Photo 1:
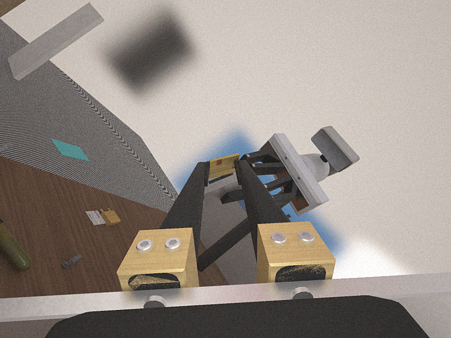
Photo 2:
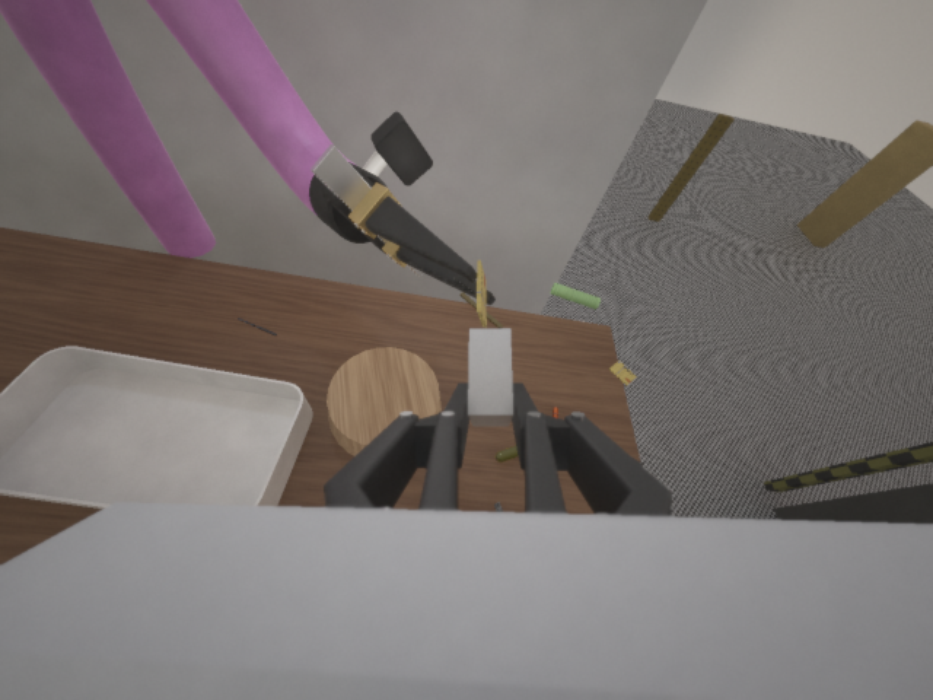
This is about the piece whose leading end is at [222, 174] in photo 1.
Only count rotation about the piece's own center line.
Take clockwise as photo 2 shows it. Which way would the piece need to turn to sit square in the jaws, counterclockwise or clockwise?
counterclockwise
